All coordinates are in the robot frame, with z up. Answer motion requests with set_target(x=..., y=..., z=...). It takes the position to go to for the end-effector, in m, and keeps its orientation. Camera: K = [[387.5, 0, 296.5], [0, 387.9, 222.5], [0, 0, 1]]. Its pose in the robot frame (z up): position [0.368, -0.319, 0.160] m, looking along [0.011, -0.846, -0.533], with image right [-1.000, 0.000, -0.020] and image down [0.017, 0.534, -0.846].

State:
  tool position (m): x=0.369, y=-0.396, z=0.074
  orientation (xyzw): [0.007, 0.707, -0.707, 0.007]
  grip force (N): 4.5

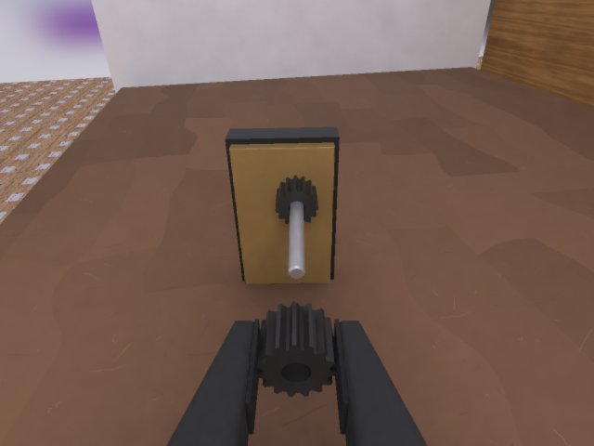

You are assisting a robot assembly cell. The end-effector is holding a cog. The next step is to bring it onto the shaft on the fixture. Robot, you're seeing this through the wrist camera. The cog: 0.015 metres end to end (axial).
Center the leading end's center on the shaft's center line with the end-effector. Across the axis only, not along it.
set_target(x=0.369, y=-0.396, z=0.066)
